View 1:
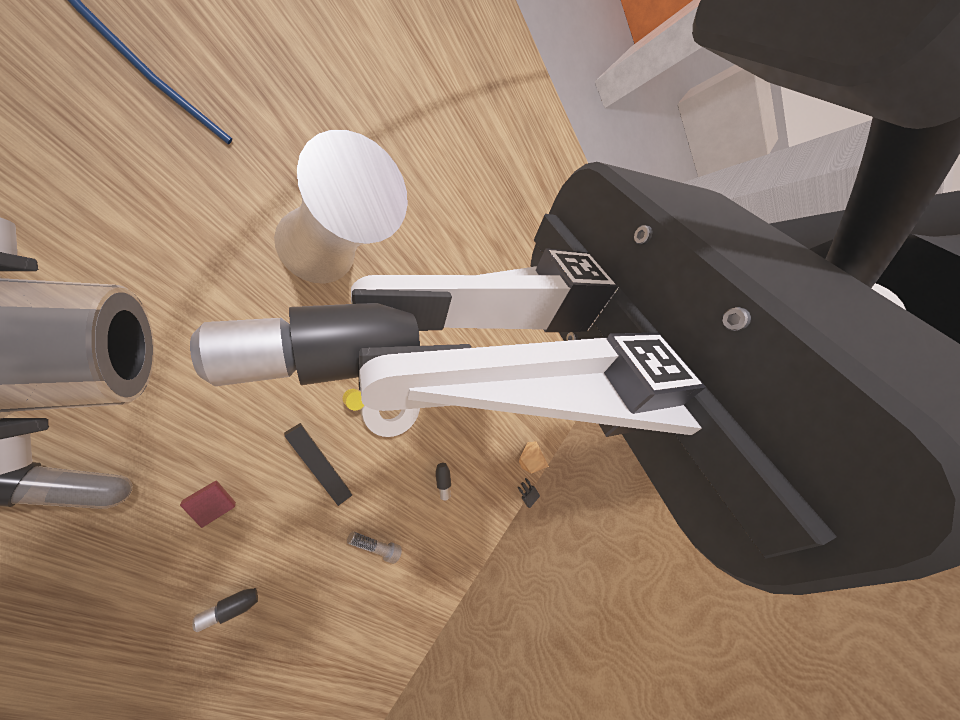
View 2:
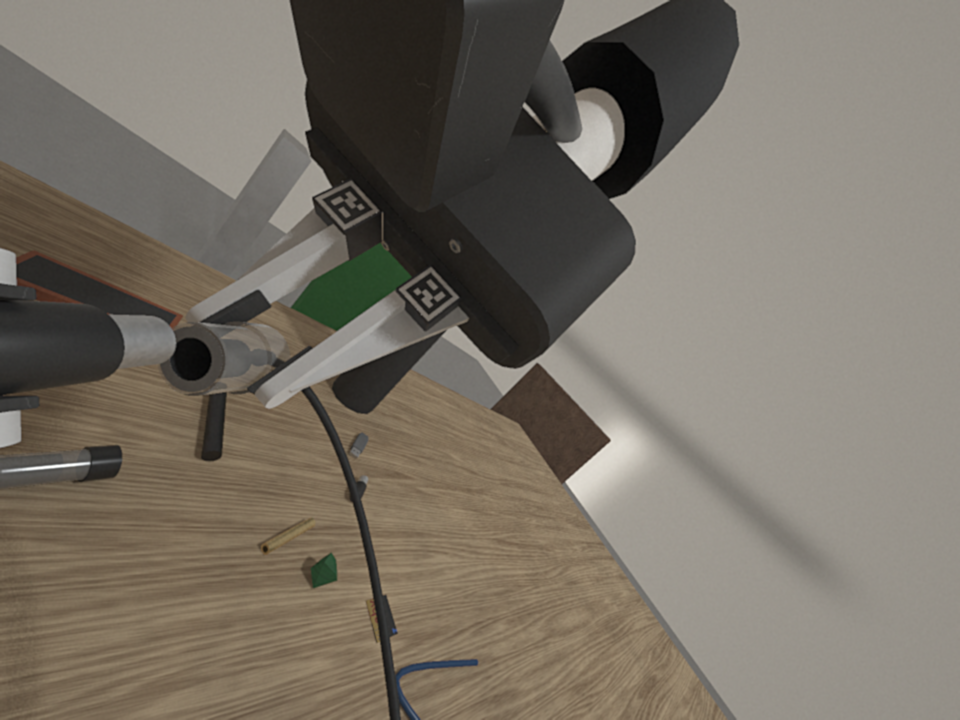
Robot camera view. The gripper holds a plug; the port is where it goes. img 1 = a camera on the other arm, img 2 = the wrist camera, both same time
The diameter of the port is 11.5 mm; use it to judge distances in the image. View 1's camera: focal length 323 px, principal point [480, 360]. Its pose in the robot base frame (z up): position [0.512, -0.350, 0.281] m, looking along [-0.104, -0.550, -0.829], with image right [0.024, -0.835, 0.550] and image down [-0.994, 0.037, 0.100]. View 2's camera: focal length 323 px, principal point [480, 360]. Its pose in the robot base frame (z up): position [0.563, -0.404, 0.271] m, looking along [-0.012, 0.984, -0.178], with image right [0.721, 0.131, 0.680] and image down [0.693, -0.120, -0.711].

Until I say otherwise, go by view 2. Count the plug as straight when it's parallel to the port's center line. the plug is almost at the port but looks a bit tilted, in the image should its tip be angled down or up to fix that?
its tip should be angled down.
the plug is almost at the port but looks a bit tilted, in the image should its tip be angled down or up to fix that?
its tip should be angled down.
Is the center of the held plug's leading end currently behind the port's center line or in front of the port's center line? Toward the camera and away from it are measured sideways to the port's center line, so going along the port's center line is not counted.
in front
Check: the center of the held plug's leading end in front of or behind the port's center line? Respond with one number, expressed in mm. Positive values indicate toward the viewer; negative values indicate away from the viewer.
2.4
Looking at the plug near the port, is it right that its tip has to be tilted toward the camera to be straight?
Yes
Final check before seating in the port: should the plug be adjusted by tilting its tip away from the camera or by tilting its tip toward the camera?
It should be adjusted by tilting its tip 4° toward the camera.
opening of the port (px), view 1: [127, 345]
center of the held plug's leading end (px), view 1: [199, 355]
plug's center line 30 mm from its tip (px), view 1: [384, 338]
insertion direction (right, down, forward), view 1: [-0.90, 0.02, -0.44]
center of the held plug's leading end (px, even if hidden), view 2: [157, 340]
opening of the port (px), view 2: [190, 359]
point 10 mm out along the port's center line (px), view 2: [150, 360]
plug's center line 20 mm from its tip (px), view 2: [41, 345]
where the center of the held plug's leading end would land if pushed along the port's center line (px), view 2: [199, 341]
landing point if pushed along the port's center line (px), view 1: [110, 356]
